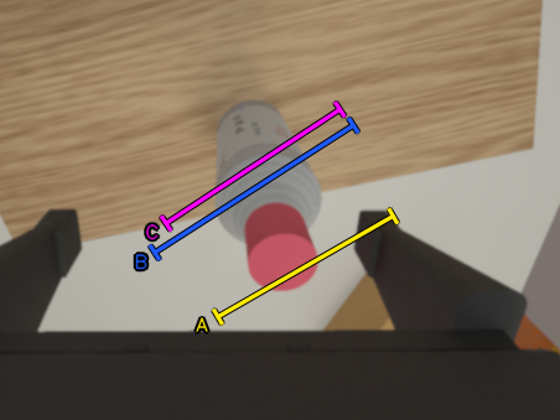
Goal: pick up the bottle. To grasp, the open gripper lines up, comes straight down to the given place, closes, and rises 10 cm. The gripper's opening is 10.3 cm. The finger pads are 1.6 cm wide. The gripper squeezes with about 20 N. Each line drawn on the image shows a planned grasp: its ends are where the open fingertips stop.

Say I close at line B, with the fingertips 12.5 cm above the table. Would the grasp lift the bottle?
No.
